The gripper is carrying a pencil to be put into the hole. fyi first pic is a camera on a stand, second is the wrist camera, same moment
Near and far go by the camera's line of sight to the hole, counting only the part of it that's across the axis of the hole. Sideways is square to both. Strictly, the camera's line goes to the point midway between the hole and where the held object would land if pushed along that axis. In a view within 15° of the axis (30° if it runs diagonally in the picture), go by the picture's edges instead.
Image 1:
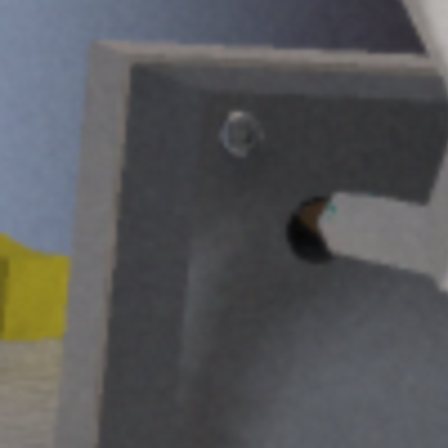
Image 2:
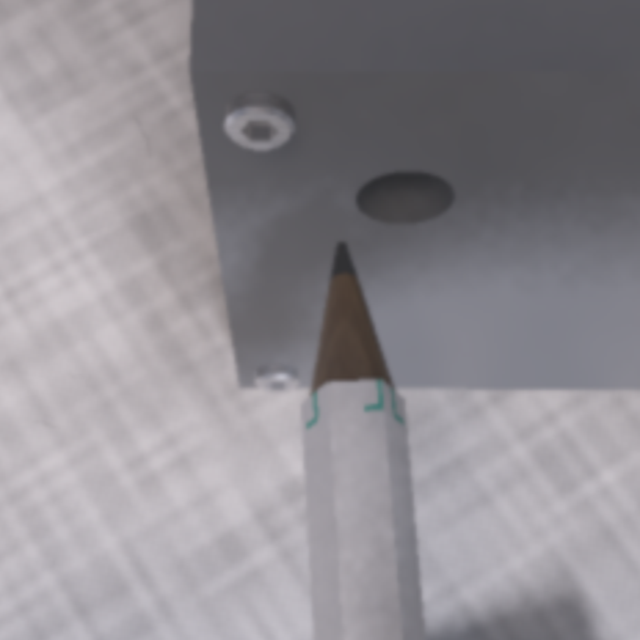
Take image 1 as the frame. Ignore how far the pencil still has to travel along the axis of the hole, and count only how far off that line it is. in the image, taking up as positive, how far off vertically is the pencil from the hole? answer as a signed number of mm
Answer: +1 mm

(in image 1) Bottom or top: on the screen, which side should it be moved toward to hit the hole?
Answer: bottom

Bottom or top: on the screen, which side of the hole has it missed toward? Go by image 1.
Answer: top

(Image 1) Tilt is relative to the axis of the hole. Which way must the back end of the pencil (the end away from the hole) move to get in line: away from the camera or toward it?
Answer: Toward it

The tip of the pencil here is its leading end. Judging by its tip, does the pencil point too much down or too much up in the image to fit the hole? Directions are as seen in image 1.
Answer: down

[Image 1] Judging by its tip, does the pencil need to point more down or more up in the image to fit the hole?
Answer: up

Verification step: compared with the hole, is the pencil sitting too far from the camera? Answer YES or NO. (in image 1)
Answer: NO

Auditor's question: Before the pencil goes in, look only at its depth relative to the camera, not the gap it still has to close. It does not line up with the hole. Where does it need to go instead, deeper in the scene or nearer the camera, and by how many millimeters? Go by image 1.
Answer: Deeper in the scene, 7 mm

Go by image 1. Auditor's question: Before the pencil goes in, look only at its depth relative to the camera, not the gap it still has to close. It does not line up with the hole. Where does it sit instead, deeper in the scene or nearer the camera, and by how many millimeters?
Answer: Nearer the camera, 7 mm
